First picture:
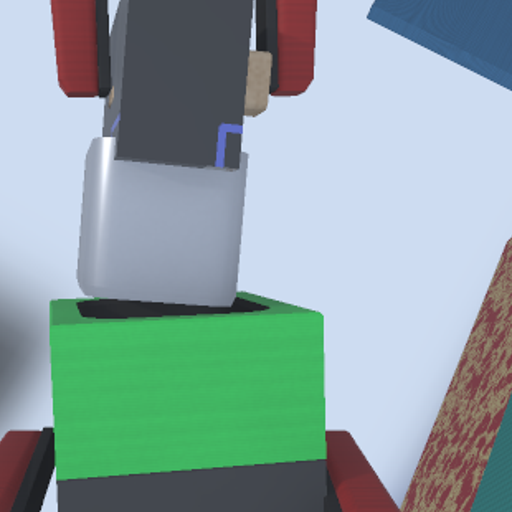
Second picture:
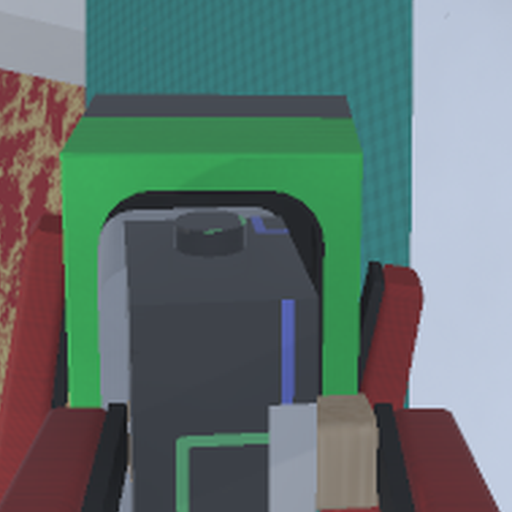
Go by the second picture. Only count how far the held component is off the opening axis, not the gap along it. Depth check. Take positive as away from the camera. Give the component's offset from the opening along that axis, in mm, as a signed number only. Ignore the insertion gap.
-1

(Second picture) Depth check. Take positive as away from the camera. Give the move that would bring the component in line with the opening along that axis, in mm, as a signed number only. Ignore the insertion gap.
+1

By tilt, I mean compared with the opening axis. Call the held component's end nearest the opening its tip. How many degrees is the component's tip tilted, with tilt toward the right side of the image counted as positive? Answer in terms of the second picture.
-7°

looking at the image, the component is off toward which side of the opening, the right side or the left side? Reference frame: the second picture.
the left side

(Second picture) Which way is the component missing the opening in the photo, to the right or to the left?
It's missing it to the left.
